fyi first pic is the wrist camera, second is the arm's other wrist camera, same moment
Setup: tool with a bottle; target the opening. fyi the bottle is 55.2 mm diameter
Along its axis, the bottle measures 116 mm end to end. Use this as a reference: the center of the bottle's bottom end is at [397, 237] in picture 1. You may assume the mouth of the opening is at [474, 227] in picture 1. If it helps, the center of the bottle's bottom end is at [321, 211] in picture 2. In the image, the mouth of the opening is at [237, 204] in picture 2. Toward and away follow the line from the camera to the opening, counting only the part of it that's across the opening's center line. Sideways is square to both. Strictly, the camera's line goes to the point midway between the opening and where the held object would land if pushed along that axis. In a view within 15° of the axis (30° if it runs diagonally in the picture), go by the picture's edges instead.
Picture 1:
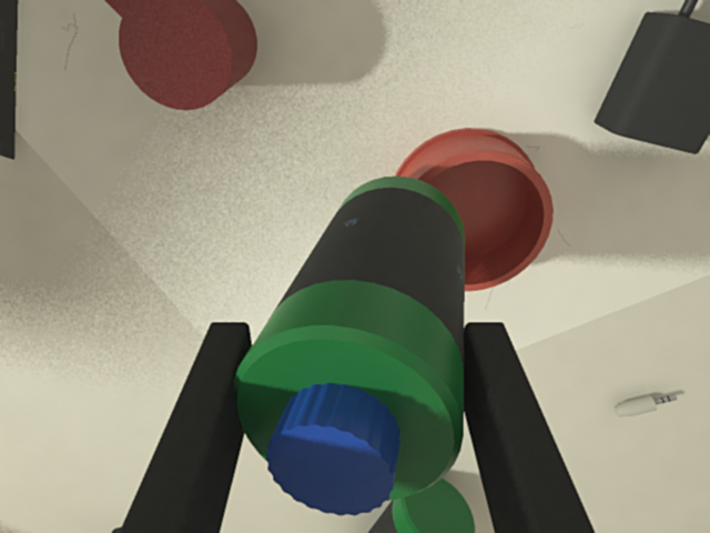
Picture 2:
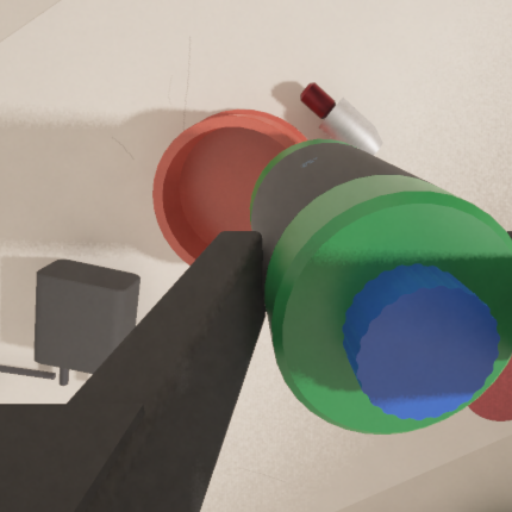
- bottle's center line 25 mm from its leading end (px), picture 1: [389, 265]
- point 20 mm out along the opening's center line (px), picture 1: [484, 248]
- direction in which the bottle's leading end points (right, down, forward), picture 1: [0.20, -0.47, 0.86]
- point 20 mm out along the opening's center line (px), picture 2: [227, 214]
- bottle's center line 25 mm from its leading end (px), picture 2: [333, 228]
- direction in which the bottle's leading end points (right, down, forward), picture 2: [-0.20, -0.36, 0.91]
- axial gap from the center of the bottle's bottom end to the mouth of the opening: 11.6 mm
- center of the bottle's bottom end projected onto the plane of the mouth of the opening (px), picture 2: [322, 206]
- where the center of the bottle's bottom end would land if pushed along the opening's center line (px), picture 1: [395, 225]
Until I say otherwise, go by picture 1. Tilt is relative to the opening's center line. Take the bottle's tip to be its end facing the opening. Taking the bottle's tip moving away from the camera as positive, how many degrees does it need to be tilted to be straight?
-6°
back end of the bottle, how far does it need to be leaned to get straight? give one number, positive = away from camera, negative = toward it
+6°
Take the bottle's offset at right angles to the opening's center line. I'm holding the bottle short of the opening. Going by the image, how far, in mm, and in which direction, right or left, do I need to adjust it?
32.3 mm, right
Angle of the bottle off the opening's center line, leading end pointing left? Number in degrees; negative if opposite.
-10
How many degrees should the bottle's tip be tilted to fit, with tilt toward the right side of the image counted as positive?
-10°
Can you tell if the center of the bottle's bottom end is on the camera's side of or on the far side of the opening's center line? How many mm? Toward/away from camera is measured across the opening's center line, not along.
12.9 mm to the camera's side
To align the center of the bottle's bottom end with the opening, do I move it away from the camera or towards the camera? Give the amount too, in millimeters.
12.9 mm away
